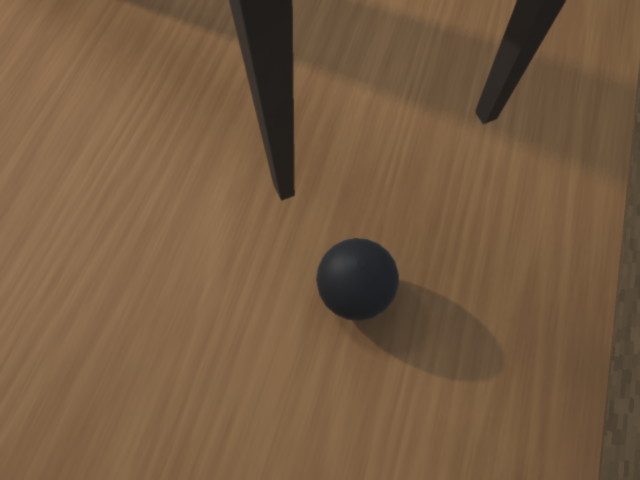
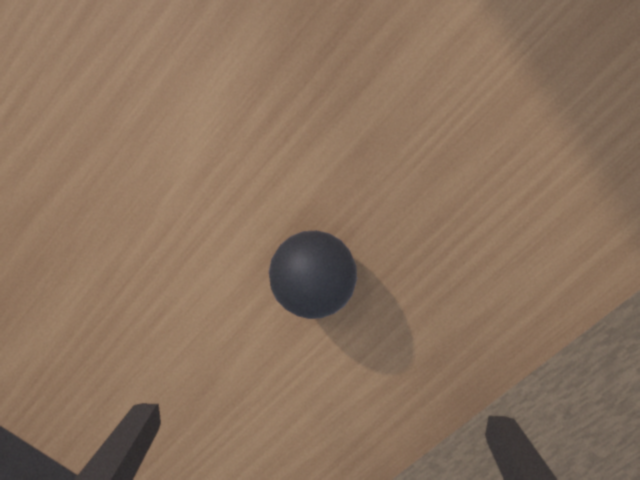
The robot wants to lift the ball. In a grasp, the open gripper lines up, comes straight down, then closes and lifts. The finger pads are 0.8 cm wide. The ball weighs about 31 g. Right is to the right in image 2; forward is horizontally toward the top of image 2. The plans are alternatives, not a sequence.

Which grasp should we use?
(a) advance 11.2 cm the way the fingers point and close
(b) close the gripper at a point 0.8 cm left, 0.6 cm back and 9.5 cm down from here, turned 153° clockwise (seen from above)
(a)

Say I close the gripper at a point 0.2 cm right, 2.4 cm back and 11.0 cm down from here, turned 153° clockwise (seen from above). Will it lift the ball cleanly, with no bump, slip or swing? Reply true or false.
false

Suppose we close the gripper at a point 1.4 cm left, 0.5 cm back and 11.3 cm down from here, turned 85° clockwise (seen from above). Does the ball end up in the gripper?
Yes.
